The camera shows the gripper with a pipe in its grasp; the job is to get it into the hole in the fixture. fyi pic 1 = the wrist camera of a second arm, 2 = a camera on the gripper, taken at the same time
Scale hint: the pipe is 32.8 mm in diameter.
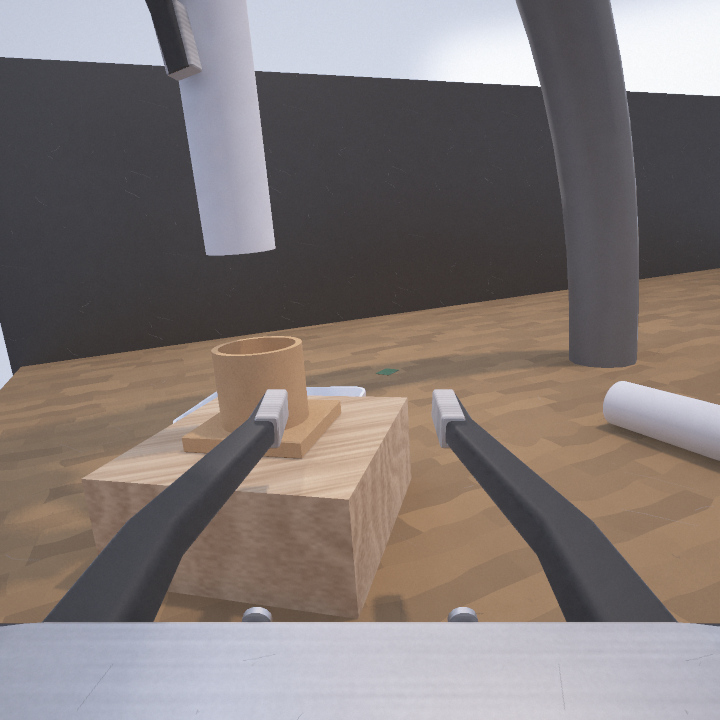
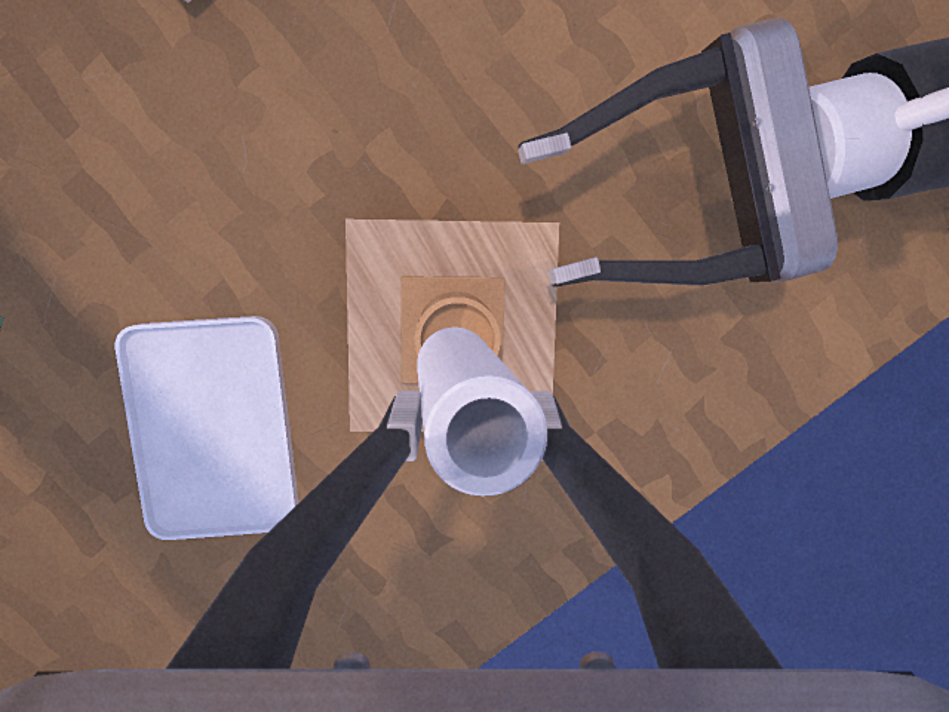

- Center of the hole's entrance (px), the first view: (257, 345)
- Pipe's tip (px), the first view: (241, 251)
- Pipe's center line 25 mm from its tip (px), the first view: (233, 196)
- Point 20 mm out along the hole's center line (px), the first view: (252, 305)
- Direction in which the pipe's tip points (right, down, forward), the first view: [0.07, 0.95, 0.30]
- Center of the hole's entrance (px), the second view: (457, 340)
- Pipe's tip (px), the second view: (454, 364)
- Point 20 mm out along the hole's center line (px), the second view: (458, 346)
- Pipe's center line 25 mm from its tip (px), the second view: (459, 375)
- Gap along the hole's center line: 46 mm
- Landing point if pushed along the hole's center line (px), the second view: (453, 347)
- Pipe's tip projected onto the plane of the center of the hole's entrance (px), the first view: (252, 344)
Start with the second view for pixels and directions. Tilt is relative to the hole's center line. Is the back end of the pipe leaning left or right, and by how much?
Right, 4°
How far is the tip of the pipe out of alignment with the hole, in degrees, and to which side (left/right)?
4 degrees, left
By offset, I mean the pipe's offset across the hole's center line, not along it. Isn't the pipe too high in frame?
No
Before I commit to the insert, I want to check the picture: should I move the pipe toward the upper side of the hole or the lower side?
Move it toward the upper side in the picture.
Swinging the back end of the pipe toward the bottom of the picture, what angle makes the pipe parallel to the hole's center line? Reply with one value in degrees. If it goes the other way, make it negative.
+1
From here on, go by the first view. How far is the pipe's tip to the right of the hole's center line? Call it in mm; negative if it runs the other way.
-2
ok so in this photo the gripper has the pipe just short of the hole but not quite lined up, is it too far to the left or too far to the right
too far to the left
